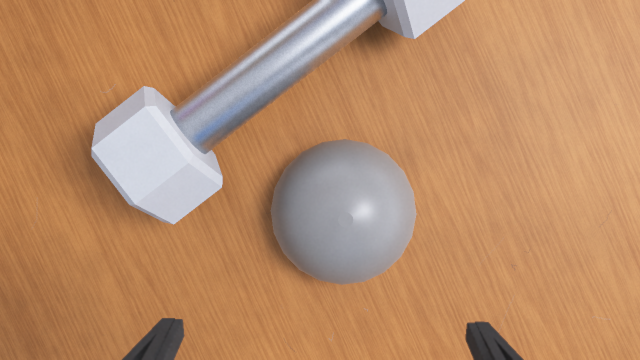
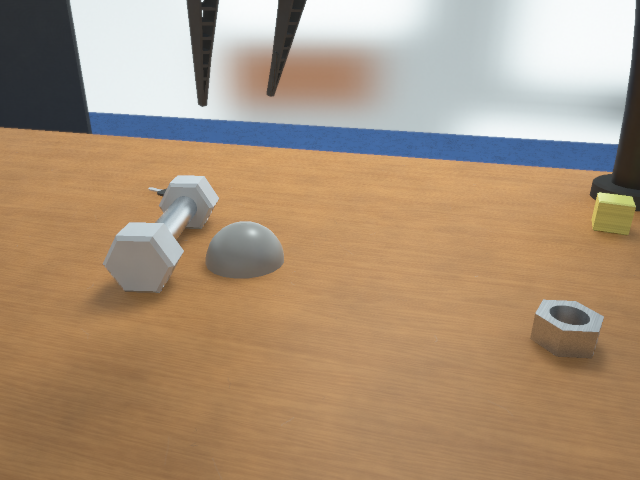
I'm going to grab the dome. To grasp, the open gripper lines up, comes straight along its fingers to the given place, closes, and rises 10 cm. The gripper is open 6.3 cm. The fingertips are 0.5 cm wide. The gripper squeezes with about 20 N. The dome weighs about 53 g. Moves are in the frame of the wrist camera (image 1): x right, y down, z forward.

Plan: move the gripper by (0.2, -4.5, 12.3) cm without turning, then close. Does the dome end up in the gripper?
No
